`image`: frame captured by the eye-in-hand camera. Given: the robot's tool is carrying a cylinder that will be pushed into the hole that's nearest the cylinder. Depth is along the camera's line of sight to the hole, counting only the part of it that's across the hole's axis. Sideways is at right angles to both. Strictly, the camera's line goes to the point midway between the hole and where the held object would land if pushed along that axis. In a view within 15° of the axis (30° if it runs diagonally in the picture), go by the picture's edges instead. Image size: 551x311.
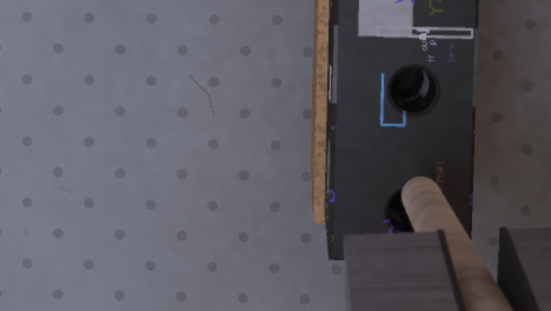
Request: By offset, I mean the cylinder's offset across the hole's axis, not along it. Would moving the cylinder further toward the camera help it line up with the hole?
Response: No
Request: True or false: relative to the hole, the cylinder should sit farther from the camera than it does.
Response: True
